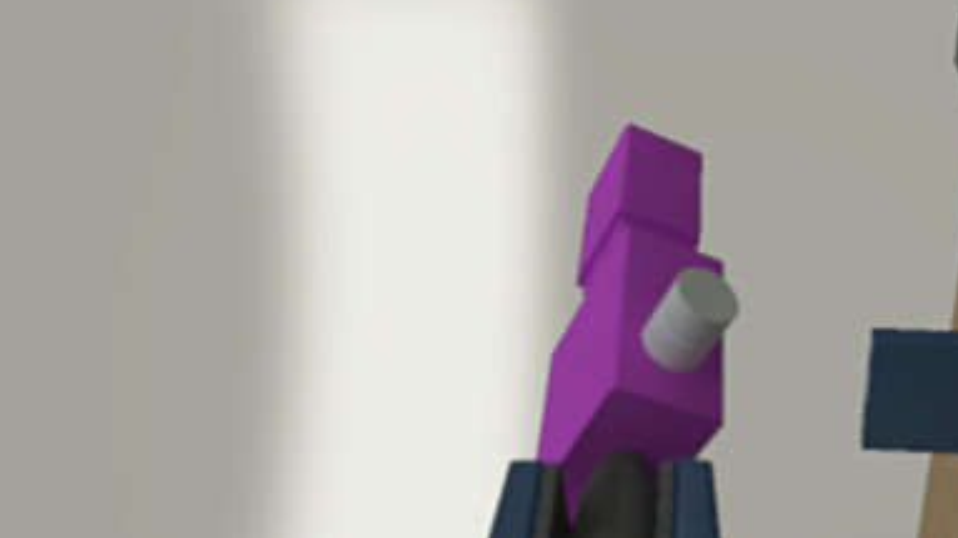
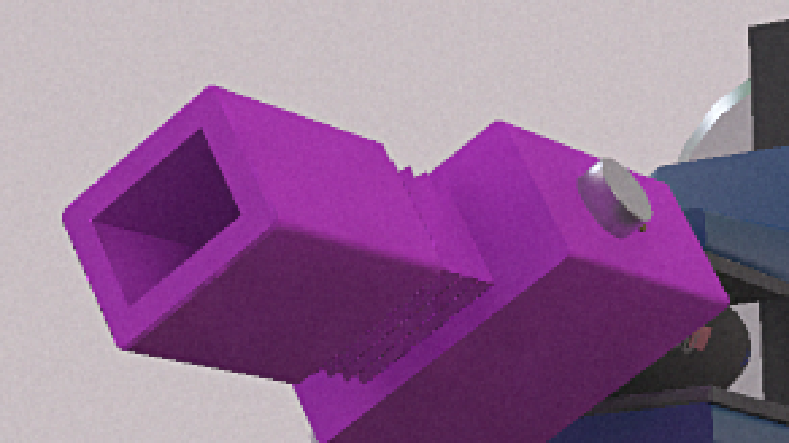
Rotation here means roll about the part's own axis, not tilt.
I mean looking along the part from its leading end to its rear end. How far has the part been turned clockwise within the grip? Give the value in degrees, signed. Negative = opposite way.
-27
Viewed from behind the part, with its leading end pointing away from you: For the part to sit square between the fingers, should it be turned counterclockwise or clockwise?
Counterclockwise
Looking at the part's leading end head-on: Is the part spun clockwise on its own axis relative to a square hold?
No
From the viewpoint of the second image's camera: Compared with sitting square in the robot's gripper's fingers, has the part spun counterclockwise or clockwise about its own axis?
Counterclockwise
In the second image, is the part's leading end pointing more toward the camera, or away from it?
Toward
